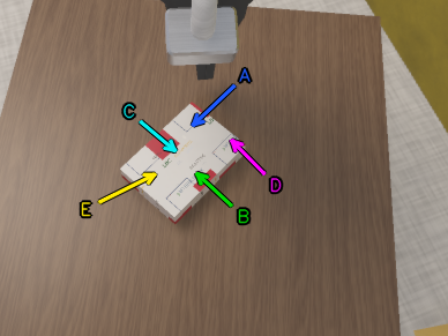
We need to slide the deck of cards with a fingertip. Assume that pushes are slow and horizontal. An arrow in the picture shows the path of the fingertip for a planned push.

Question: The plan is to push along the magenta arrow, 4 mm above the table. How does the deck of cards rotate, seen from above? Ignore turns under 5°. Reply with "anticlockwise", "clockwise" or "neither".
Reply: anticlockwise
